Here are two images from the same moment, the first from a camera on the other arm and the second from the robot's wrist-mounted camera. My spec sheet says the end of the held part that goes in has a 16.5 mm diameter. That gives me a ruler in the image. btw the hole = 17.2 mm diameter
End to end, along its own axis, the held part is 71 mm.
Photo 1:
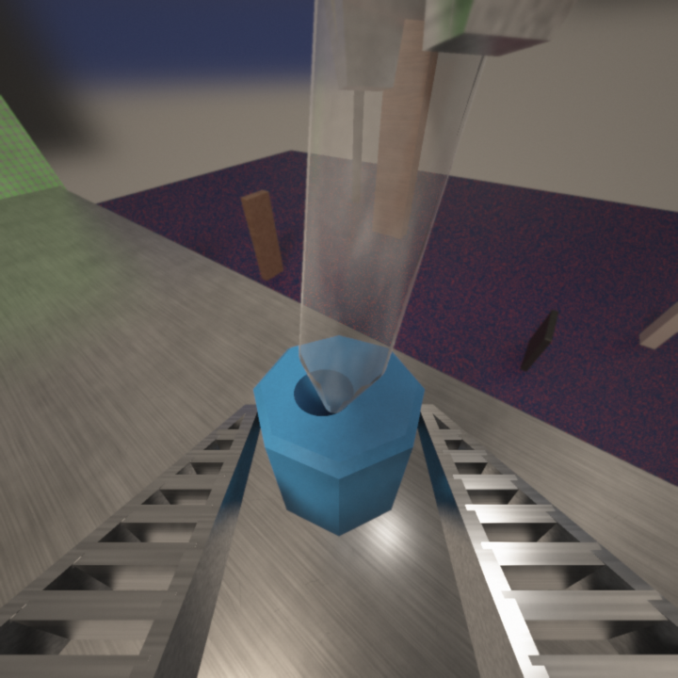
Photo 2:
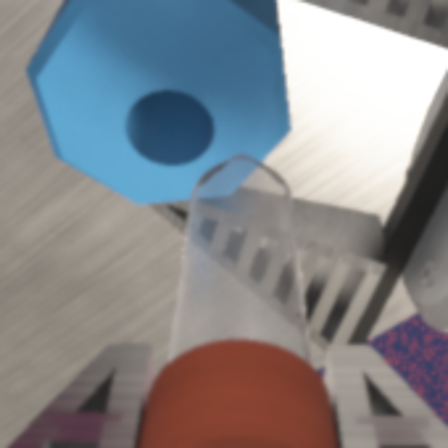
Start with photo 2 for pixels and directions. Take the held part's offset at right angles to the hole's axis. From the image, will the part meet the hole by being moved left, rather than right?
Yes
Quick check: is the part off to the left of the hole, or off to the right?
It's off to the right.
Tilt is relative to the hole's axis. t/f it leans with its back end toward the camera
true
